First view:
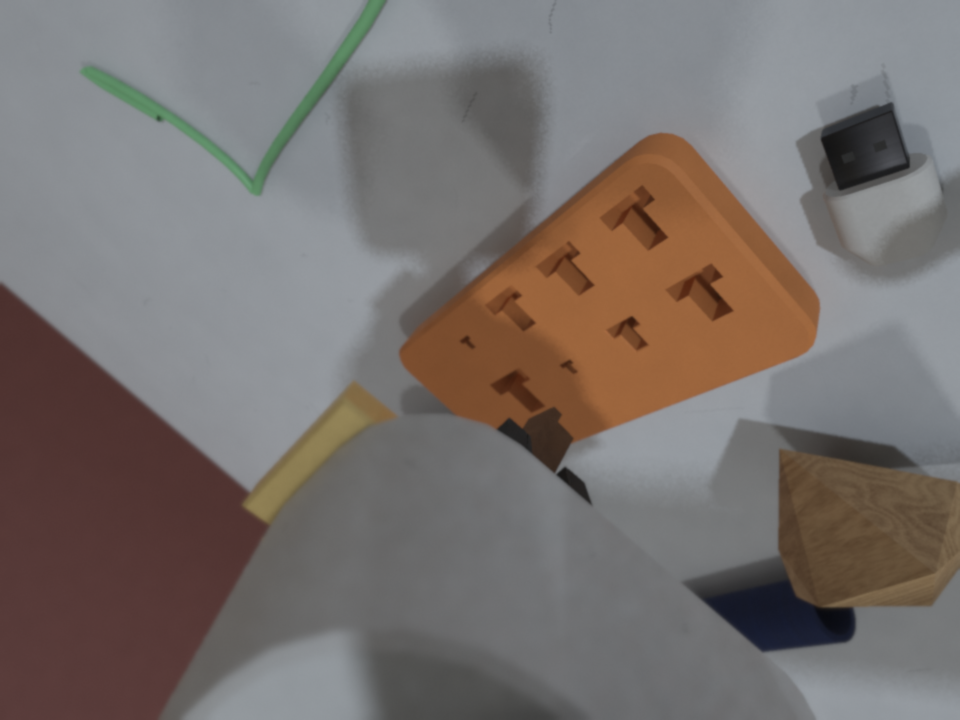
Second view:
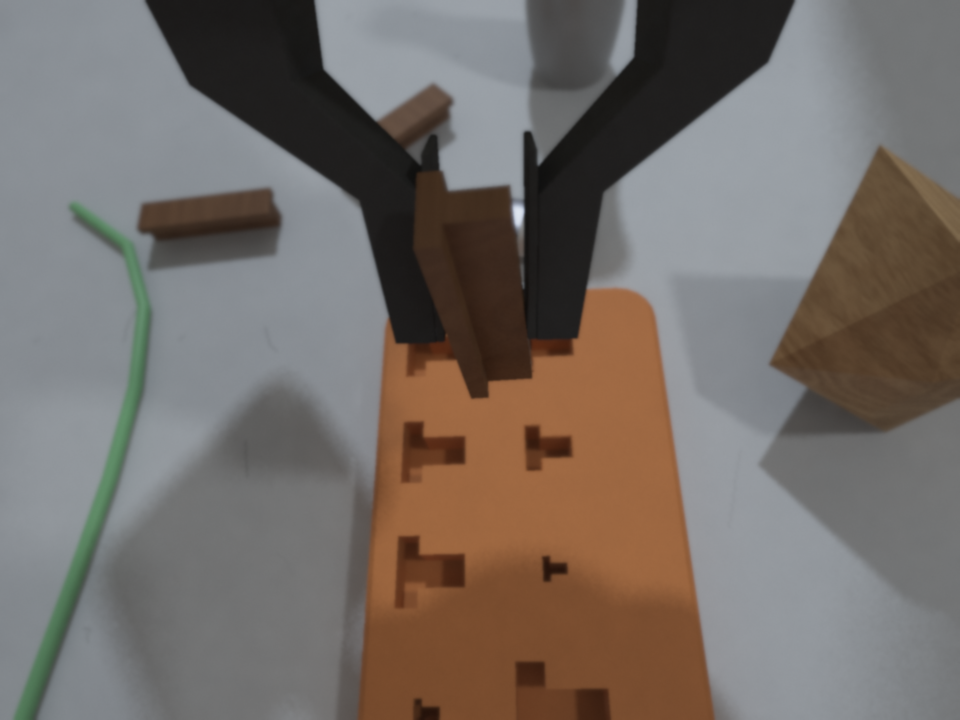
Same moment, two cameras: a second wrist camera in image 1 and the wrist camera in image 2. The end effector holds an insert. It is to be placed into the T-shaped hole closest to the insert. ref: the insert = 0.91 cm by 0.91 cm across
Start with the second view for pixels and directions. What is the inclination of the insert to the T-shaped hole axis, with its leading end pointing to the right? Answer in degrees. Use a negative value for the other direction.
3
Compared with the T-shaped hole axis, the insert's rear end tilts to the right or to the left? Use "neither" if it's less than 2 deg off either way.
left
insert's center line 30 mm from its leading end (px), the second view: (472, 247)
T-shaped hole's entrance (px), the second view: (548, 447)
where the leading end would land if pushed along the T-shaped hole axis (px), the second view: (511, 450)
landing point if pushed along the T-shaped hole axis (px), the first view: (609, 316)
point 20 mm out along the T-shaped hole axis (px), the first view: (607, 386)
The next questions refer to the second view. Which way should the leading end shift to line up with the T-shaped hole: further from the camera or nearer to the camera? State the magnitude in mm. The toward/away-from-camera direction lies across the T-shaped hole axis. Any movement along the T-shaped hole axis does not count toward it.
further, 1 mm
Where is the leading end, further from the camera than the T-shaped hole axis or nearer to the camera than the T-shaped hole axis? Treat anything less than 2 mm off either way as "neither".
neither
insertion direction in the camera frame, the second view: [0.07, 0.42, 0.90]
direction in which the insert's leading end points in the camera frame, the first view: [0.46, -0.62, 0.64]
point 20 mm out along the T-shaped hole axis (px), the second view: (550, 413)
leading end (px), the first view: (554, 426)
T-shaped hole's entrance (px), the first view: (630, 336)
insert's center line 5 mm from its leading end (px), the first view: (545, 442)
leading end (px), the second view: (501, 368)
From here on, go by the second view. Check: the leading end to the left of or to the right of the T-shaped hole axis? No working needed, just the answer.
left
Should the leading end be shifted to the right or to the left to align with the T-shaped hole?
right
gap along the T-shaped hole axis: 41 mm
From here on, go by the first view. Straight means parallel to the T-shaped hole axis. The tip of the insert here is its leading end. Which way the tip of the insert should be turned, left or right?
It should be turned to the left.
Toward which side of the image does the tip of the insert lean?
Right
